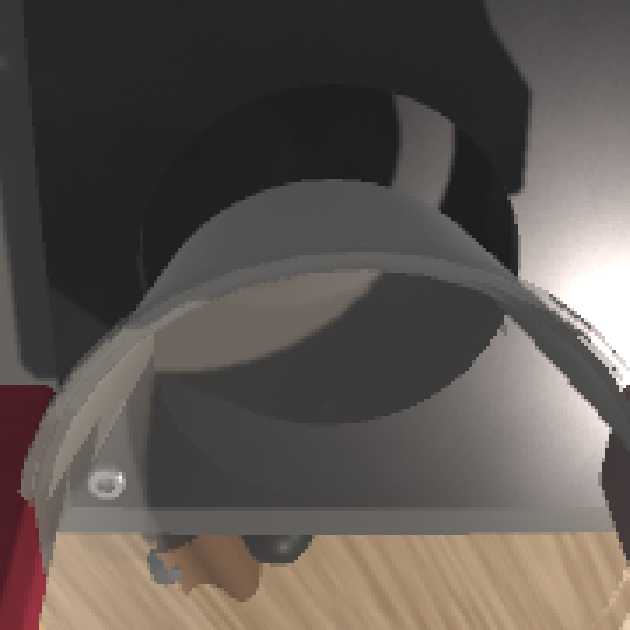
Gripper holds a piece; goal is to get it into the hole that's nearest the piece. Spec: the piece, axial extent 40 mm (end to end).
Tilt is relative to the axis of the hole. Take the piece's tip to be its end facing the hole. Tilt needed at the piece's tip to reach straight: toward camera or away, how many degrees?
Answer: Toward, 2°
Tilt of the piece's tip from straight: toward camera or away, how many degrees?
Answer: Away, 2°
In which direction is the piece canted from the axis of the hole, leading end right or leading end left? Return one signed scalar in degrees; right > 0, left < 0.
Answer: 0
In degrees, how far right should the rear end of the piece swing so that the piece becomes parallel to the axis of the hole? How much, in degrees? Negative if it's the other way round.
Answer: 0
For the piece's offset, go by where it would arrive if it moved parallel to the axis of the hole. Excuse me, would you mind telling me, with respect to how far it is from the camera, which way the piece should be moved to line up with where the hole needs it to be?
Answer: Nearer the camera
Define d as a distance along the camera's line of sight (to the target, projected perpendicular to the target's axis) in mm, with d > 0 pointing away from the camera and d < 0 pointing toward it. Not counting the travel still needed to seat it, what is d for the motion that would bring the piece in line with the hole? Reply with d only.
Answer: -6
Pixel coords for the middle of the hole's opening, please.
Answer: (330, 267)
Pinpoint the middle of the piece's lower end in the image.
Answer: (328, 351)
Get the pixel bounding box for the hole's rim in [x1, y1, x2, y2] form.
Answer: [139, 85, 519, 423]
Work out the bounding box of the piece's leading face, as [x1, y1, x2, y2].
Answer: [146, 180, 508, 497]
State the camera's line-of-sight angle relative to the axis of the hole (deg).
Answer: 27
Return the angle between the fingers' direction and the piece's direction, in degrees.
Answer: 5
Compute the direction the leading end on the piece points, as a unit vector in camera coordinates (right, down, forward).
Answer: [0.00, -0.51, 0.86]
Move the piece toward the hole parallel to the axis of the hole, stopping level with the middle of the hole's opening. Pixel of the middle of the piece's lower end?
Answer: (324, 311)
